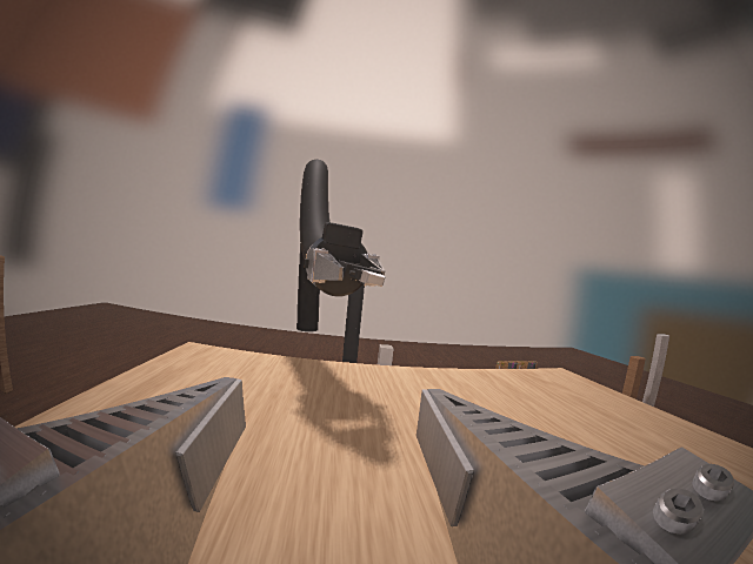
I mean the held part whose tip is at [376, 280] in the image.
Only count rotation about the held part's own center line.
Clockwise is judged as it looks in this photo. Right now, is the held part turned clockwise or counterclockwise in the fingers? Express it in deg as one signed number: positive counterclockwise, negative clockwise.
-8.8
